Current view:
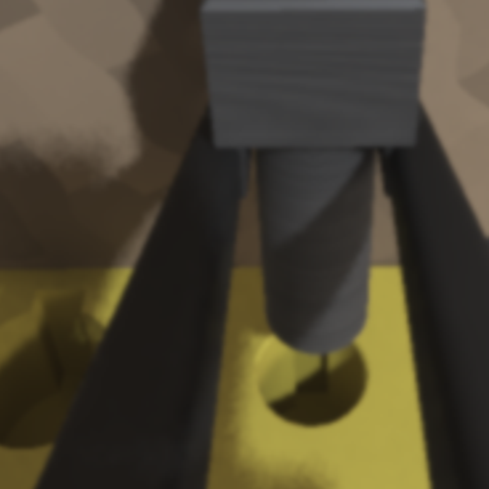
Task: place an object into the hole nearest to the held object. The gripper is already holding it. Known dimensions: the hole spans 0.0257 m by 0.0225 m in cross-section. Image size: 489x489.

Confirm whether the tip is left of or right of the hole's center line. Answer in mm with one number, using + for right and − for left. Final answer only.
1.2
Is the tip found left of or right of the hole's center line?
right
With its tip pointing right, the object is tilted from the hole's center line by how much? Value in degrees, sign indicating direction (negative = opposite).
0
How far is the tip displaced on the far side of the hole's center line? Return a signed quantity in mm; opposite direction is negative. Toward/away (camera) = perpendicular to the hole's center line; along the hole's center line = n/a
0.6
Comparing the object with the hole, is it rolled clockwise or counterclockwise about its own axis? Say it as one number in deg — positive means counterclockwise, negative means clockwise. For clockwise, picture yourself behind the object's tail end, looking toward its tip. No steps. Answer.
0
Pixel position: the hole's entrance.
(311, 371)
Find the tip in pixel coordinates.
(316, 311)
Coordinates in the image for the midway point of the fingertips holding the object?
(314, 103)
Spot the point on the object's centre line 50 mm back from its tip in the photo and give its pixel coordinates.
(314, 123)
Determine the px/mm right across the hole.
4.9
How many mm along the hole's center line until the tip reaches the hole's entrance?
20.1 mm
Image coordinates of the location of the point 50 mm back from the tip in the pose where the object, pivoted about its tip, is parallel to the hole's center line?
(315, 124)
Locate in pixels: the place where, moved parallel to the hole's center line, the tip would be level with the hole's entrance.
(317, 368)
